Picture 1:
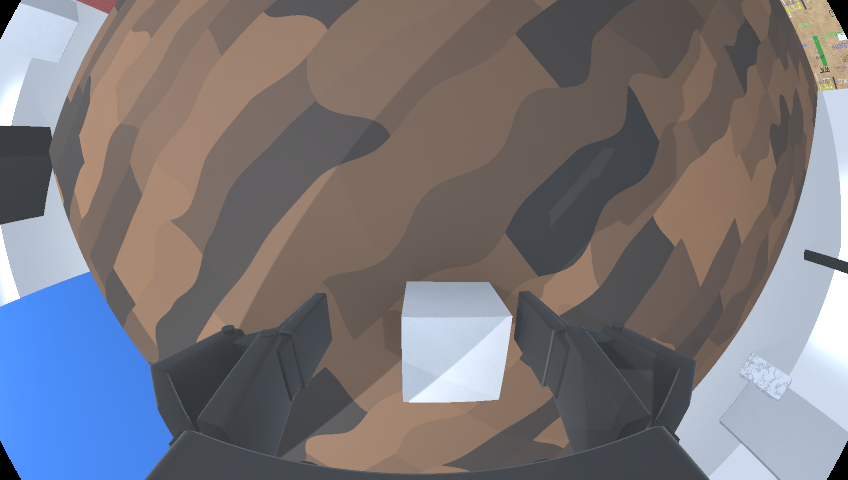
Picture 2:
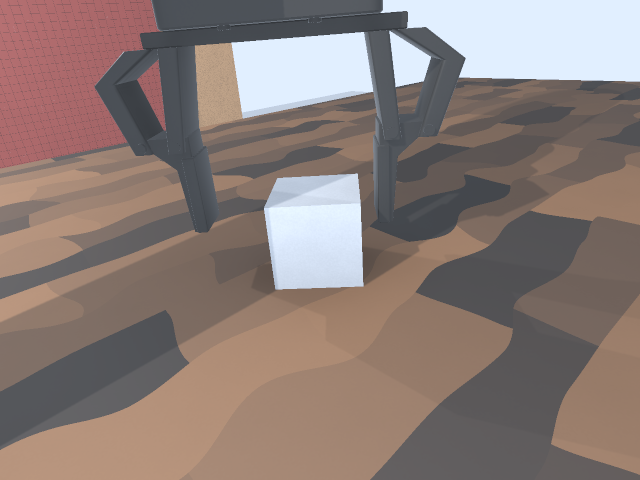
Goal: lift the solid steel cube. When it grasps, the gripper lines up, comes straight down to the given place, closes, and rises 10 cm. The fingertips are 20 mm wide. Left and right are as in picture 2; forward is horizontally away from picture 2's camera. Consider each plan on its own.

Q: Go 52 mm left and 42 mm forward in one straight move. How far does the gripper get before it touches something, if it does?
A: About 10 mm

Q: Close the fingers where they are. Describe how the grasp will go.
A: It's held firmly, and lifts cleanly.

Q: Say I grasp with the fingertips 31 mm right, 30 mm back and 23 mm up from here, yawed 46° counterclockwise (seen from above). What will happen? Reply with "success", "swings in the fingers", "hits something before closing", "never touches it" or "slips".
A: never touches it

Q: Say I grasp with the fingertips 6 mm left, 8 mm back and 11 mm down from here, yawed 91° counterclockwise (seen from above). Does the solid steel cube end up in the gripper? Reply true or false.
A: true

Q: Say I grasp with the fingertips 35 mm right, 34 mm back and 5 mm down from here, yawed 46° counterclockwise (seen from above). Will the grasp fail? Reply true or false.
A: true

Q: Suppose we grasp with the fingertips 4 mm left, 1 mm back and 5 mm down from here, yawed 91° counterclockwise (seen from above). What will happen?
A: It's held firmly, and lifts cleanly.

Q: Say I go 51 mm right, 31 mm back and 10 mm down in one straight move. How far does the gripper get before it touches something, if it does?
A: About 37 mm

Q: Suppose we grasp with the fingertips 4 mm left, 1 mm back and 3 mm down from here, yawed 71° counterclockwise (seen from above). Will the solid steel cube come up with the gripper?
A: Yes

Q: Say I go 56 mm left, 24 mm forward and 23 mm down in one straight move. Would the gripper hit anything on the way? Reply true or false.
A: true

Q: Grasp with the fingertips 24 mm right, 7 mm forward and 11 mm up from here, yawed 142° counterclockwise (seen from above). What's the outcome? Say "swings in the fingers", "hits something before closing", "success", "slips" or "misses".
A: slips

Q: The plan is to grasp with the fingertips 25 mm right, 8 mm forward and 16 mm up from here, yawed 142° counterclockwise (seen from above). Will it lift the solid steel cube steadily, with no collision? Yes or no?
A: No

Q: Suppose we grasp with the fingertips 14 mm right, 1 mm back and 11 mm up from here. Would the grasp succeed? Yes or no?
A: Yes

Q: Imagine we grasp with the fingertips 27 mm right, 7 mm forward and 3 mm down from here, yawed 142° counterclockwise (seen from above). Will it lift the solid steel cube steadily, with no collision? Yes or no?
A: No
